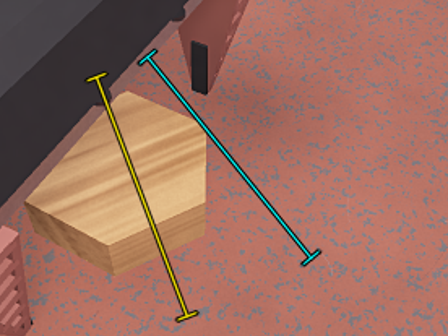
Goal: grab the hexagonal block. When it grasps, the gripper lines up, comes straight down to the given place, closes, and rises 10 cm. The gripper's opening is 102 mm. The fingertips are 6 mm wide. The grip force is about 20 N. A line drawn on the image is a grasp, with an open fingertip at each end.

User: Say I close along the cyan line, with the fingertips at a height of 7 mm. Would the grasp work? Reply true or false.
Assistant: false
